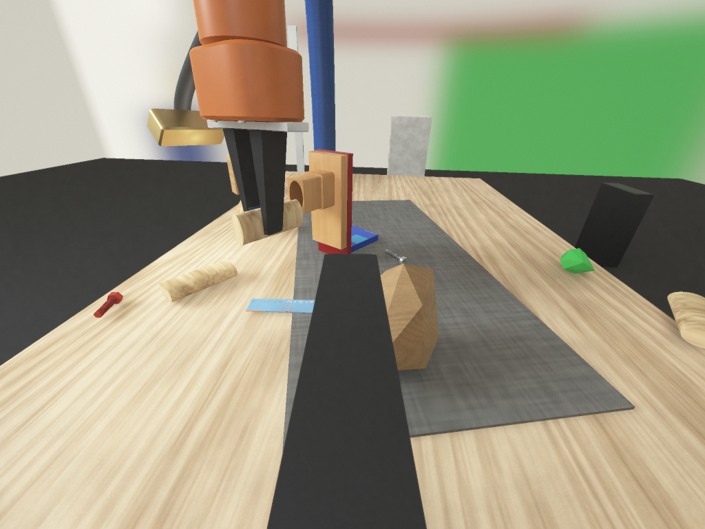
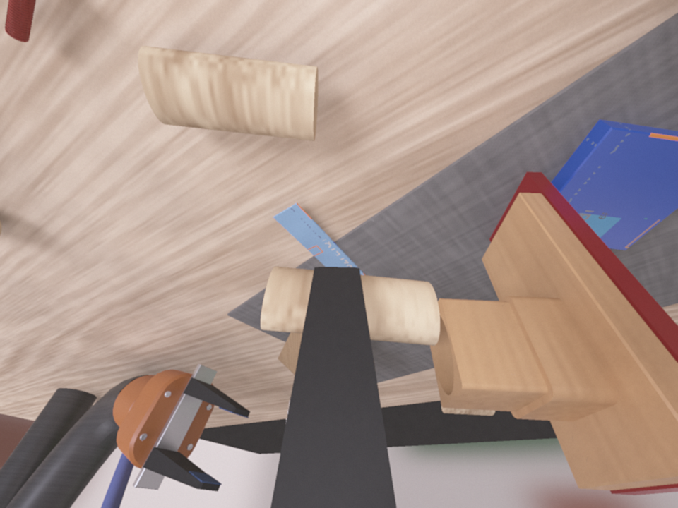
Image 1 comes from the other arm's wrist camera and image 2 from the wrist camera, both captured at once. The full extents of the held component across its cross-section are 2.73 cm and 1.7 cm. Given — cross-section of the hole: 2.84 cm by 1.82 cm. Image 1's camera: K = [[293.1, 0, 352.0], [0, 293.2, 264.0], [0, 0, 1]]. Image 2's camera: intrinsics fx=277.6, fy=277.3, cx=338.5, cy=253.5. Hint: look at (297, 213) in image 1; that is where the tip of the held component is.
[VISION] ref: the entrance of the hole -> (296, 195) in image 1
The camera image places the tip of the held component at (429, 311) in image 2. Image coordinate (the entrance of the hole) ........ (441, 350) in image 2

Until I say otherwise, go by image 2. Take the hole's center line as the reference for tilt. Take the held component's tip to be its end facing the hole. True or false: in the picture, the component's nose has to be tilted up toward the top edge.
True
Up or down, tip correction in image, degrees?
Up 3°
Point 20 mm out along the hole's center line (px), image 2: (383, 348)
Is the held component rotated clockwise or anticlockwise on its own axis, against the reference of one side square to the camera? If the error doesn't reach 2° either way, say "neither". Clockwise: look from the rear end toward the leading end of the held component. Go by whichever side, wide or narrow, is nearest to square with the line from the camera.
Anticlockwise
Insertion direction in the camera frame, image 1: [0.60, -0.37, 0.71]
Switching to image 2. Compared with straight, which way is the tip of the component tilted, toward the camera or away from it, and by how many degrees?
Away from the camera, 4°
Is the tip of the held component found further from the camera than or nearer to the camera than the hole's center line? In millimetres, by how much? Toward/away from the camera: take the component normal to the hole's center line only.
Further, 9.0 mm
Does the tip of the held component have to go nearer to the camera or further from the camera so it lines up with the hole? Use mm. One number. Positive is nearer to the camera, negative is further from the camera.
9.0
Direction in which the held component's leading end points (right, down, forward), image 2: [0.99, 0.10, 0.04]
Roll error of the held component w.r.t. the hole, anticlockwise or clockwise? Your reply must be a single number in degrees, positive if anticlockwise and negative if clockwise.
1
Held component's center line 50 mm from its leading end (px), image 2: (302, 299)
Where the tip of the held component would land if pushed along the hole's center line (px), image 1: (298, 213)
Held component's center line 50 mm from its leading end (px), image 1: (251, 226)
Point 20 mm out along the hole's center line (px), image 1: (279, 200)
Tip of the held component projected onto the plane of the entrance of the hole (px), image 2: (431, 311)
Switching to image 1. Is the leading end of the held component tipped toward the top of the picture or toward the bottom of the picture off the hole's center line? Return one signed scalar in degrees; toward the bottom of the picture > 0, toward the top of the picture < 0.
2
